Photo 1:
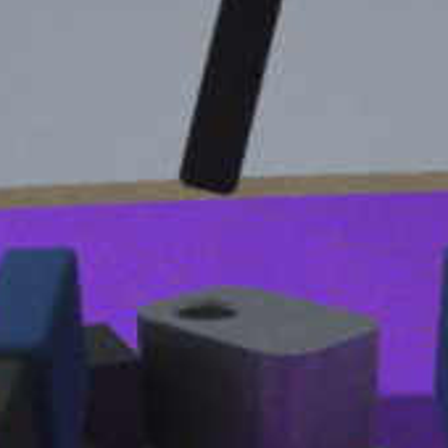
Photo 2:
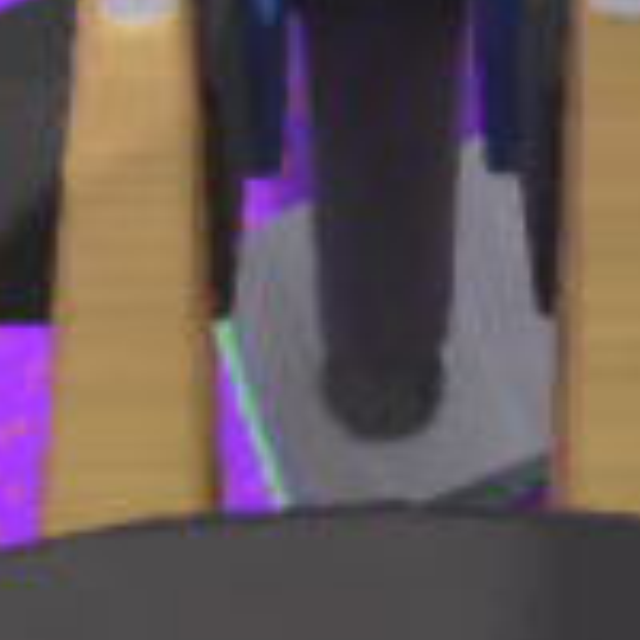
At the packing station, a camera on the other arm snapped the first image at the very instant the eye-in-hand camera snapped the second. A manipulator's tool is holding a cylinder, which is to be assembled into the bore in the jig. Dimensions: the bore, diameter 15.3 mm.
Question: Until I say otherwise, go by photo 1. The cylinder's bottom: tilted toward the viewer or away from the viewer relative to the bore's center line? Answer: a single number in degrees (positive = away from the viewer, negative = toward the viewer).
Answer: -10
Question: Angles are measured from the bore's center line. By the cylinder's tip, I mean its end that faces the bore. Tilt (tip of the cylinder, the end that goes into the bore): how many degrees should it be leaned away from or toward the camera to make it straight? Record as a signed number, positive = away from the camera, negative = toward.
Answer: 10°
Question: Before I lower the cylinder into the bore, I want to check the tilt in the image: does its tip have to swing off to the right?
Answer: Yes
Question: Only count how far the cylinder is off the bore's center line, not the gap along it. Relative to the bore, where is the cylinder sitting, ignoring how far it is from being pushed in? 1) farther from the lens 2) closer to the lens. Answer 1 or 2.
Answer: 1
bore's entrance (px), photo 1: (206, 309)
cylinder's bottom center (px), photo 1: (205, 191)
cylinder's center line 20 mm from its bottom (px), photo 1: (224, 110)
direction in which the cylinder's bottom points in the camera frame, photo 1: [-0.23, 0.97, 0.10]
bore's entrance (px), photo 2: (384, 376)
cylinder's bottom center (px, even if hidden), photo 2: (384, 325)
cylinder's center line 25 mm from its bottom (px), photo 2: (383, 206)
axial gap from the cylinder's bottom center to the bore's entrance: 29 mm
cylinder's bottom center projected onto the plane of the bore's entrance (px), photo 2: (368, 369)
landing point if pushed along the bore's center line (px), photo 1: (206, 307)
